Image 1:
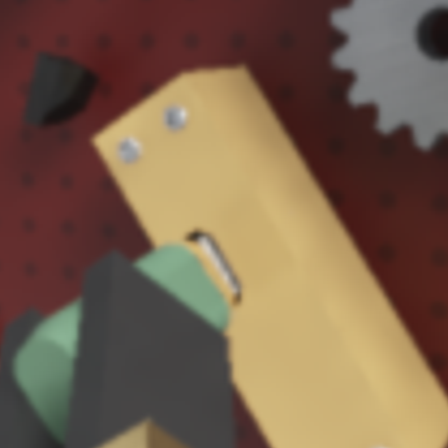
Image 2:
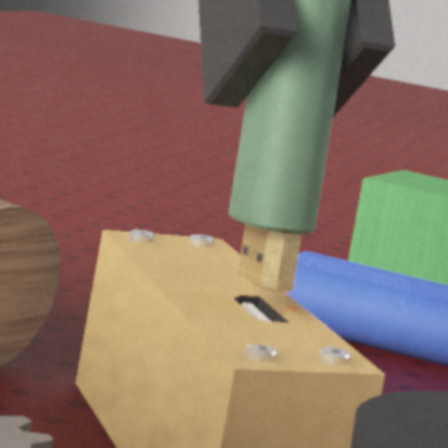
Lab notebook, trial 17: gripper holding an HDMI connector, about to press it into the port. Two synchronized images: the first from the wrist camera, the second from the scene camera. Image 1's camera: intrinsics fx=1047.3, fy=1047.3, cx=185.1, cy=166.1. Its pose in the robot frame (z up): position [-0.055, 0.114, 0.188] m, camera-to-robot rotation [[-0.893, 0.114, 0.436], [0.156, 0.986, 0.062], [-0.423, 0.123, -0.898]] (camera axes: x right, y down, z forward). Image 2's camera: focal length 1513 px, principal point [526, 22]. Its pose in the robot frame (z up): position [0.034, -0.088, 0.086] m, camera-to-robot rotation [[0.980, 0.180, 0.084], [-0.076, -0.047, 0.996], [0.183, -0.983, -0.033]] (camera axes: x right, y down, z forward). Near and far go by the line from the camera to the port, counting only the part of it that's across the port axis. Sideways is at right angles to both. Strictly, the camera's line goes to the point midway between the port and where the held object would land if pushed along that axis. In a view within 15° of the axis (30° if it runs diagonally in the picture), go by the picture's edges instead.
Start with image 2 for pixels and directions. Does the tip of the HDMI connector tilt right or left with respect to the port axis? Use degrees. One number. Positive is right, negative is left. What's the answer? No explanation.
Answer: +1.4

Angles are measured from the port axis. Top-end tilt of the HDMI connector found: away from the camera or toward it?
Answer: The top end is tilted 4.4° away from the camera.

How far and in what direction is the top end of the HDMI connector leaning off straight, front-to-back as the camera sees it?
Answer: 4.4° away from the camera

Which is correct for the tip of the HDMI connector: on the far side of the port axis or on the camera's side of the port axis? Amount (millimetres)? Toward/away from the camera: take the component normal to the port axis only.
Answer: 0.7 mm to the far side

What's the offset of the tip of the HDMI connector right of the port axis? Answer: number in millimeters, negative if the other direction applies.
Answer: -0.2

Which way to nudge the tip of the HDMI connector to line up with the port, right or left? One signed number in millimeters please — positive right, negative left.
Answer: +0.2
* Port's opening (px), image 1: [215, 267]
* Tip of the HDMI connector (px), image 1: [208, 276]
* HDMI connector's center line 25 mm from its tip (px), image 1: [146, 325]
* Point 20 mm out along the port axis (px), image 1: [164, 294]
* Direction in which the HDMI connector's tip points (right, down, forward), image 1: [0.38, -0.19, 0.90]
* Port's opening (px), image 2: [258, 308]
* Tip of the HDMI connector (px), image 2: [261, 282]
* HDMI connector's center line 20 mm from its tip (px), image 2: [282, 153]
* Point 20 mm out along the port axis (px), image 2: [282, 180]
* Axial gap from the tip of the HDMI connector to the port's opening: 3.8 mm
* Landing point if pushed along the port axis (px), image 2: [257, 307]
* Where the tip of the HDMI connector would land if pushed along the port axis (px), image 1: [217, 271]
